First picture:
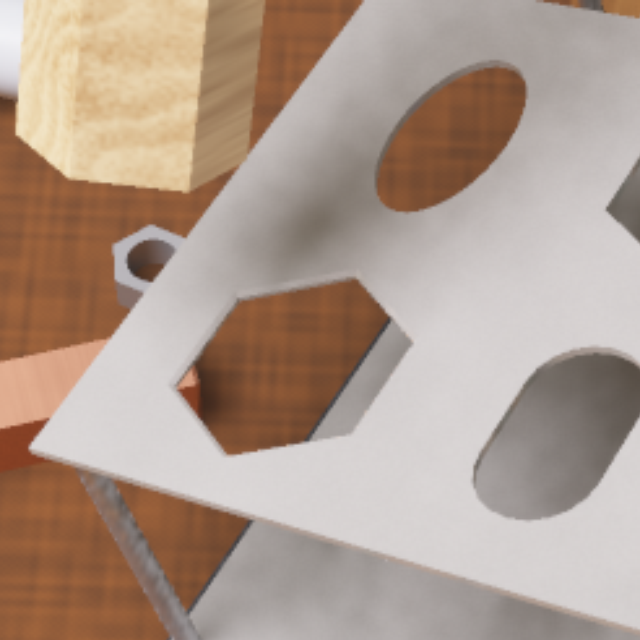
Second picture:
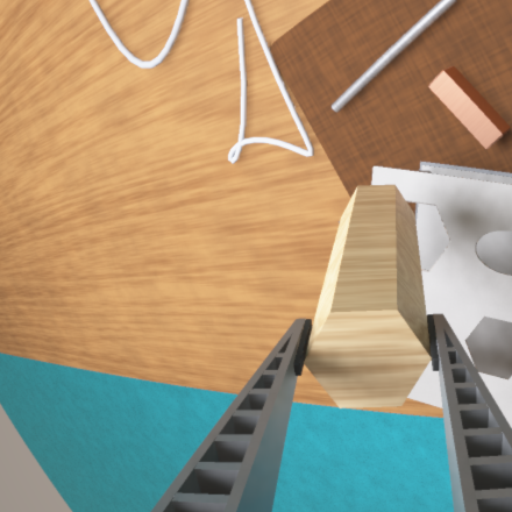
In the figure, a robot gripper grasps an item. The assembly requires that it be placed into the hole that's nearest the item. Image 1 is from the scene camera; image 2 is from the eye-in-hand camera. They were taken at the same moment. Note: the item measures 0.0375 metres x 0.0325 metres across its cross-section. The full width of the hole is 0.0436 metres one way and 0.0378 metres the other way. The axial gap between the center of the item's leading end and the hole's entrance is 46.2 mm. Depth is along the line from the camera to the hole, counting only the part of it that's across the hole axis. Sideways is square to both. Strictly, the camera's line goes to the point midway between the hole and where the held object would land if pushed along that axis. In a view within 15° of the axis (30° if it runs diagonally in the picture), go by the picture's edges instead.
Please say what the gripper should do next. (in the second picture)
Tilt the item's tail end 18 deg up in the image and 26 deg away from the camera, pivoting on its tip. Twist it 5 deg clockwise, as seen from its tail end. Move the item 14.3 mm down in the image and 5.7 mm away from the camera. Then guide it straight in.
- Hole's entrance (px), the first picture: (291,360)
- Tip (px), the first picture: (132,146)
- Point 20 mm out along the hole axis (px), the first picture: (255,280)
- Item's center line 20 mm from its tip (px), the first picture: (142,28)
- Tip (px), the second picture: (378,216)
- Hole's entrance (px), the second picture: (415,235)
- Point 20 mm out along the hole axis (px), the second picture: (398,239)
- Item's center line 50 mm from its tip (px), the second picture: (375,249)
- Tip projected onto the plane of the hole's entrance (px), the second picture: (418,209)
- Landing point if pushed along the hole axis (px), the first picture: (223,339)
